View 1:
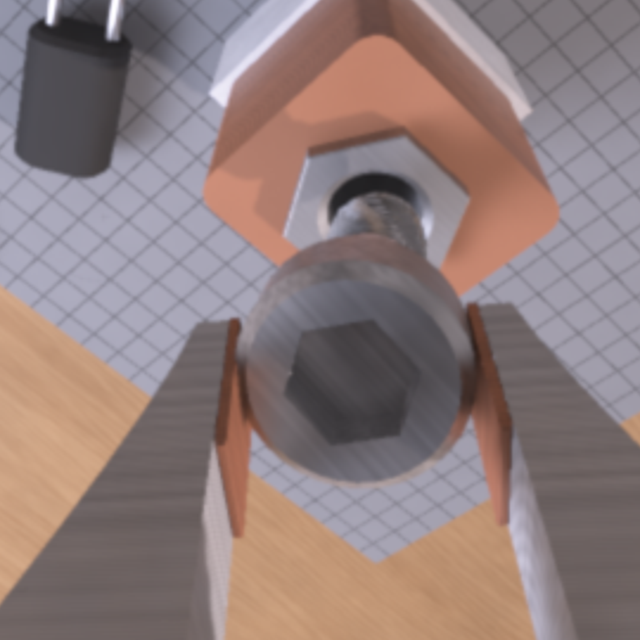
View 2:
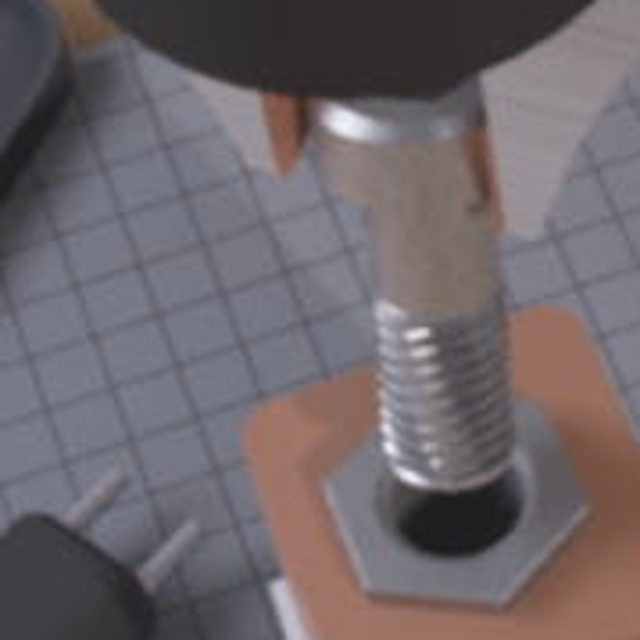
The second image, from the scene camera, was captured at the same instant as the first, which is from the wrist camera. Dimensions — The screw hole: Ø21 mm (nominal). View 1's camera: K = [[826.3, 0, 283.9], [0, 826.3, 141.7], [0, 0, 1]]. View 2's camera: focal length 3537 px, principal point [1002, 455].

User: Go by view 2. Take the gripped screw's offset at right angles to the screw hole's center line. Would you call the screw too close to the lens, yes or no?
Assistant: No

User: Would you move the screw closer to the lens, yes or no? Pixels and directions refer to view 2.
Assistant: Yes

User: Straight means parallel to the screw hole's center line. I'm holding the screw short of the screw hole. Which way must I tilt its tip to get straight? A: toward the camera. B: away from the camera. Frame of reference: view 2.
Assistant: B

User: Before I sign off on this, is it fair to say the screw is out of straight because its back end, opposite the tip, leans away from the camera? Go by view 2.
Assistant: Yes

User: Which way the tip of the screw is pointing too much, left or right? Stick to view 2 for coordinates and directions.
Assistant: It points too much to the left.

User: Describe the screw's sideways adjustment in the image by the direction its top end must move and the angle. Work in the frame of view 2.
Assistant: Left, 5.4°
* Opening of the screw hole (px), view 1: [375, 218]
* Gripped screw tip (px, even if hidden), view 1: [378, 238]
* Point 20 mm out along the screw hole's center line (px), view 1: [379, 273]
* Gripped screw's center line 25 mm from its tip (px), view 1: [371, 276]
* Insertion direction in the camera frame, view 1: [0.05, -0.46, 0.89]
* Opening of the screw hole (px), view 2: [455, 493]
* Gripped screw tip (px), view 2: [453, 452]
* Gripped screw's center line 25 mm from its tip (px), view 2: [439, 319]
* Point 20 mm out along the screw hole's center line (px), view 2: [439, 422]
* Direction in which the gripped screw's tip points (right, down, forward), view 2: [-0.02, 0.78, 0.63]
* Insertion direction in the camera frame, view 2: [-0.01, 0.53, 0.85]
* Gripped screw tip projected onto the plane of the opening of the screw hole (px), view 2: [460, 486]
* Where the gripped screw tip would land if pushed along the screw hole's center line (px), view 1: [375, 213]

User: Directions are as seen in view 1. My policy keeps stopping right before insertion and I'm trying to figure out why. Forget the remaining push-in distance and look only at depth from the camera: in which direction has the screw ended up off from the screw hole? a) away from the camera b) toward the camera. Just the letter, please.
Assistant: b

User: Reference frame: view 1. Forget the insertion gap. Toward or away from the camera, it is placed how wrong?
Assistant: Too much toward the camera
